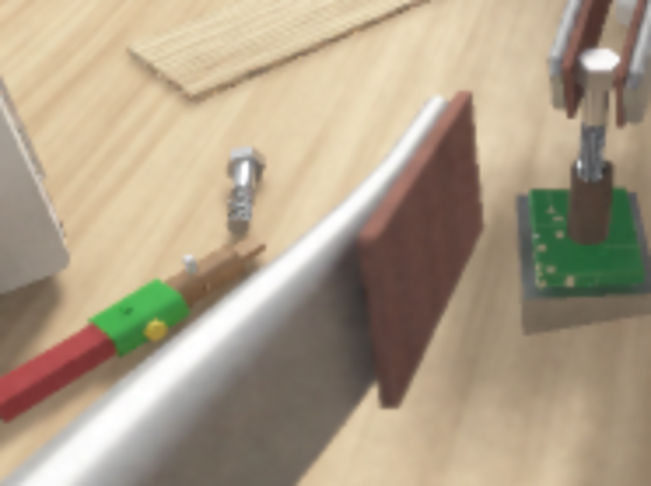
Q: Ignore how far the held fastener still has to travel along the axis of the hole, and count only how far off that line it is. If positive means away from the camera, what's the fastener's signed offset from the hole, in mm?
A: -4.0 mm
